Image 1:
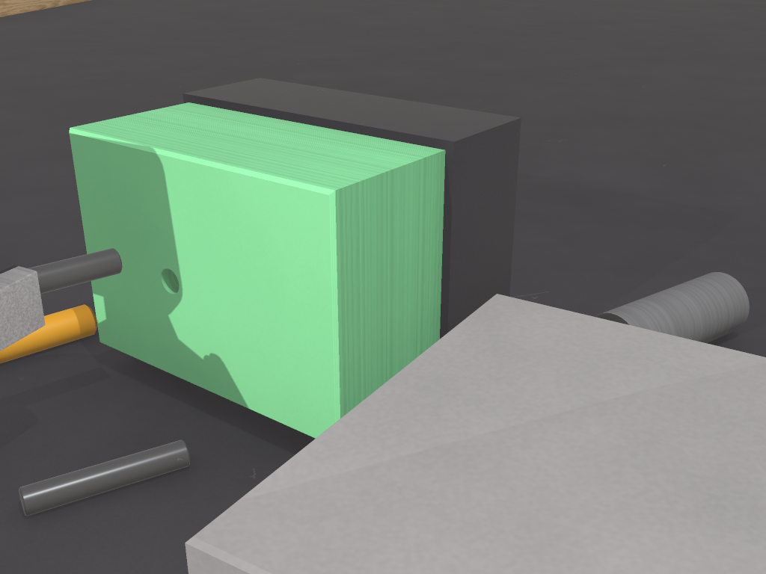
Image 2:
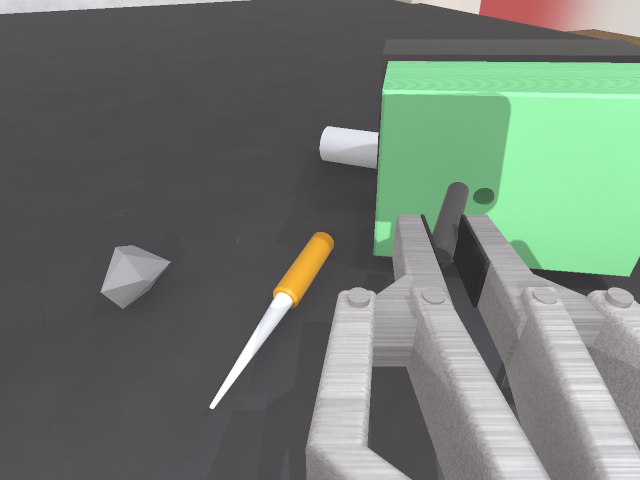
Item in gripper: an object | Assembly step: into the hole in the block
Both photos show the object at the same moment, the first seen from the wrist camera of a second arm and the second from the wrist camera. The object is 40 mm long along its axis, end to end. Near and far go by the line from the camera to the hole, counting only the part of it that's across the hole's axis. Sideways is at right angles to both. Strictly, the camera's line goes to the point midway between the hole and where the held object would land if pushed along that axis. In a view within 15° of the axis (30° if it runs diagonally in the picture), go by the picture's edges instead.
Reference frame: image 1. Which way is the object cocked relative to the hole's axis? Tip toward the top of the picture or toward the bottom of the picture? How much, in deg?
Down, 6°

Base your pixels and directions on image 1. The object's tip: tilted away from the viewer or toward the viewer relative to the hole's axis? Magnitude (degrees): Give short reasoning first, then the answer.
If it were straight, the object would be seen about 58° from end-on
It's seen about 69° from end-on
Its tail end leans 69 - 58 = 11° away from the viewer, so its tip points toward the viewer
Answer: Toward, 11°

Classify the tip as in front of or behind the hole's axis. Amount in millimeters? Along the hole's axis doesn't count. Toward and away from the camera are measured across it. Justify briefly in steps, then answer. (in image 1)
Image 1: tip at x=116, y=260, hole at x=170, y=281
Image 2: tip at x=458, y=190, hole at x=483, y=197
Let g be the gap along the axis, d the offset away from image 1's camera, and s the offset downward in image 1
s ≈ -10.2 mm
In image 1 it looks 10.7 mm out along the axis: 0.82 g + 0.57 d + 0.01 s = 10.7
In image 2 it looks -7.1 mm across the axis (right is positive): -1.0 d + 0.04 s = -7.1
Solving: g = 8.5 mm, d = 6.7 mm
Answer: Behind, 6.7 mm
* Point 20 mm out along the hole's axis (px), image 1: x=108, y=305
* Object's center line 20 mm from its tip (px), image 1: x=42, y=279
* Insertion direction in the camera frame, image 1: [0.60, -0.32, 0.73]
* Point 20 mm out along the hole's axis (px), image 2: x=492, y=227
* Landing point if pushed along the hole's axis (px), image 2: x=455, y=179
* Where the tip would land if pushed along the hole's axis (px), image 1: x=142, y=251
